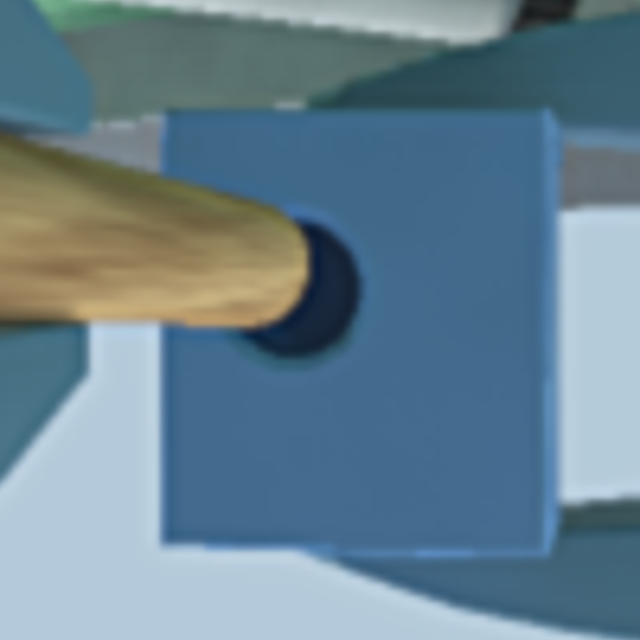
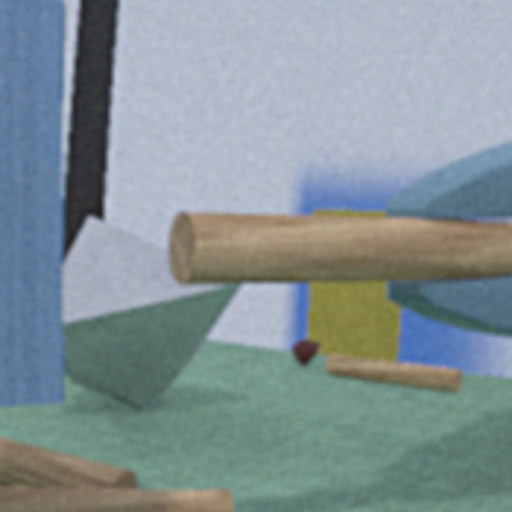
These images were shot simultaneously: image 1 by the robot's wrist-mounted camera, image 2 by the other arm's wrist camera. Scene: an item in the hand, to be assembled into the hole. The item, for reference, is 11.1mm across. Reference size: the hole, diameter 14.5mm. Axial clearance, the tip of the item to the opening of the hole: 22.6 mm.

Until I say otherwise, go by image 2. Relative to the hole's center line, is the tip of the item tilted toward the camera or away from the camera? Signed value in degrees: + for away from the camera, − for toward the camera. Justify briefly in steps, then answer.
Tip at [181, 248]
50 mm back along its center line: [435, 249]
If it were straight, that would be at [445, 243]
The difference has a component of 9.6 px away from the camera
At about 3.39 px/mm, that's 9.6 / 3.39 = 2.8 mm
Its back end leans asin(2.8 / 50) = 3° that way, so its tip points toward the camera
Answer: -3
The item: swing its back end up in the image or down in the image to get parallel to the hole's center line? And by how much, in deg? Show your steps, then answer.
Tip at [181, 248]
50 mm back along its center line: [435, 249]
If it were straight, that would be at [445, 243]
The difference has a component of 6.0 px down in the image
At about 5.52 px/mm, that's 6.0 / 5.52 = 1.1 mm
Its back end leans asin(1.1 / 50) = 1° that way, so its tip points up in the image
Answer: 1 deg up
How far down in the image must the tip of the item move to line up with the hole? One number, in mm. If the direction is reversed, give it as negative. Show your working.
Tip at [181, 248], hole at [30, 233]
Gap along the axis ≈ 22.6 mm
Pushed straight in, it lands at [31, 250]
Its miss has a component of 16.4 px down in the image
Scale that way ≈ 7.0 px/mm
Offset = 16.4 / 7.0 = 2.3 mm
Answer: -2.3
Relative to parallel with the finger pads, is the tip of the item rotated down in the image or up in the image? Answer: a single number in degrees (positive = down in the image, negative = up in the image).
-2
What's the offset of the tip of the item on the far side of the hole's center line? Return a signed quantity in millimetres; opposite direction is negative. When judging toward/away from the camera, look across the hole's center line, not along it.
-1.0
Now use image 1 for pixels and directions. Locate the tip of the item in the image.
[248, 262]
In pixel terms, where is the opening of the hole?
[289, 288]
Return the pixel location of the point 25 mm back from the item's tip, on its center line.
[151, 249]
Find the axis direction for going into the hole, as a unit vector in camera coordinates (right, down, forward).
[-0.02, 0.03, 1.00]
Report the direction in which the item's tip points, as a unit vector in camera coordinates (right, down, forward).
[0.04, 0.05, 1.00]
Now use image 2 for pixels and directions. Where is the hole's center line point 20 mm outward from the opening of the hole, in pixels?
[162, 232]
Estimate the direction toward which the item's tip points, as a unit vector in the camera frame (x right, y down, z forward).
[-0.91, -0.02, -0.42]
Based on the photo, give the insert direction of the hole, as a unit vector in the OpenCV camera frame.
[-0.93, 0.00, -0.37]
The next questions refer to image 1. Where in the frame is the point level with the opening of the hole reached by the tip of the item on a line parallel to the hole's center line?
[300, 266]
